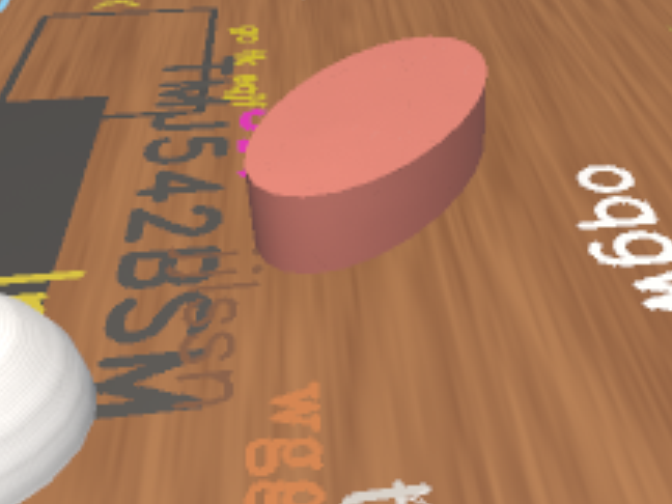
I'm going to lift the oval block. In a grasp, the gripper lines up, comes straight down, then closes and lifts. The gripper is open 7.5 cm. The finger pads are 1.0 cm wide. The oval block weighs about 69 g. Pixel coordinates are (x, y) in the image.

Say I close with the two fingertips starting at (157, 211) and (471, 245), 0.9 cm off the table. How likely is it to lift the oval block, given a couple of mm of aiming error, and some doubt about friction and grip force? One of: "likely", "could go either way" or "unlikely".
could go either way
